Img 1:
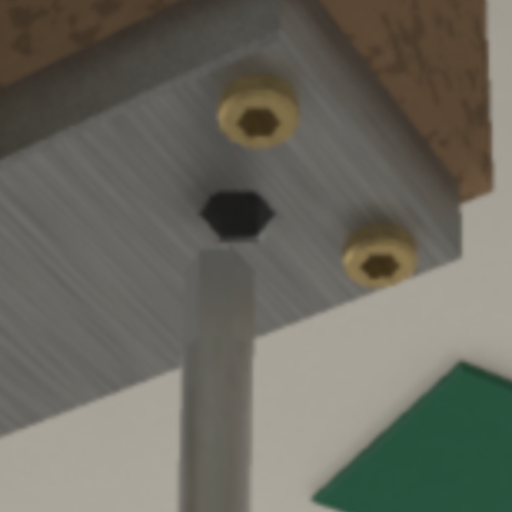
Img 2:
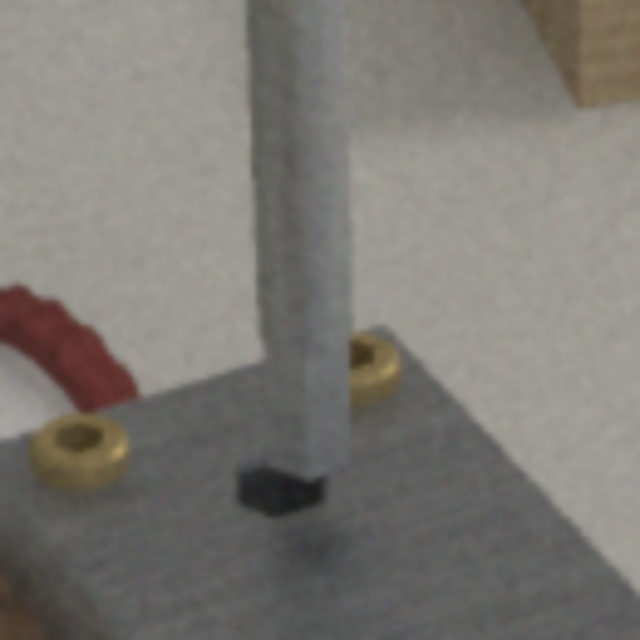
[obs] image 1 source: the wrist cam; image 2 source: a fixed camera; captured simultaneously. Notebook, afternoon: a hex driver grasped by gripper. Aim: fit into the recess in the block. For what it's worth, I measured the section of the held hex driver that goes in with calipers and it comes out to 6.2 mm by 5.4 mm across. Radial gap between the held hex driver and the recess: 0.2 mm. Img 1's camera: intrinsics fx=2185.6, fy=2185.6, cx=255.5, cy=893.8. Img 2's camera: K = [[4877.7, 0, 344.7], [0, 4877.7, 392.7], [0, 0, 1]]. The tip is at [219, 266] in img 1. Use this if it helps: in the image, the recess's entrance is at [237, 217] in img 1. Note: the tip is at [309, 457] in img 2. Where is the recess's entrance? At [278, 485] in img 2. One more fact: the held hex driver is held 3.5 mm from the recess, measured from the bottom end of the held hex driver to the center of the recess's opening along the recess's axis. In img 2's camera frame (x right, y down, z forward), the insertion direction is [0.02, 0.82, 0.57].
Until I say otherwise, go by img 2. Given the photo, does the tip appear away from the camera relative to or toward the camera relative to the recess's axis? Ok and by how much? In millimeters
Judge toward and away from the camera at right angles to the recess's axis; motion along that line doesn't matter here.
2 mm toward
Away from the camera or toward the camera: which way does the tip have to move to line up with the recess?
away
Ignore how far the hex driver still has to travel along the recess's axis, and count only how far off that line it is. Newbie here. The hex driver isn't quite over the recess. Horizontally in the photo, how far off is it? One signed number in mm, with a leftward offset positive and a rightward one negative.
-2 mm
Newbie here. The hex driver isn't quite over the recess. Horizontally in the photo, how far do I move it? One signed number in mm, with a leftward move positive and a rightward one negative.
+2 mm
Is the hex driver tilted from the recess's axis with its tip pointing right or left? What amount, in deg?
0°
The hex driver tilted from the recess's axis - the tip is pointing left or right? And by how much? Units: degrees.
0°
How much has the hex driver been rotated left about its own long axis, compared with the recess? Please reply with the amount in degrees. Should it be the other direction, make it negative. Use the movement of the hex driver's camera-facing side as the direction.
-2
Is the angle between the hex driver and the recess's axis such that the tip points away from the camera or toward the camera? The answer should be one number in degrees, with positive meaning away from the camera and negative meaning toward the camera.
0
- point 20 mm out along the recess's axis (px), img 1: [233, 404]
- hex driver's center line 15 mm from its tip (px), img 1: [216, 406]
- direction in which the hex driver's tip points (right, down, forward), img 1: [0.01, -0.91, 0.41]
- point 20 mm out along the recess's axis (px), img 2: [269, 233]
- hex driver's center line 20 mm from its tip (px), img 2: [301, 201]
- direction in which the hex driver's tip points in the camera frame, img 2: [0.02, 0.82, 0.57]
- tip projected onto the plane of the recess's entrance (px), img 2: [311, 499]
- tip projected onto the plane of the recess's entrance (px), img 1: [220, 235]
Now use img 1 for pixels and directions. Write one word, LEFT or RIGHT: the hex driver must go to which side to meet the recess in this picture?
RIGHT
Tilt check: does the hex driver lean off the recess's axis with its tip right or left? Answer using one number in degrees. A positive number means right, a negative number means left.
0
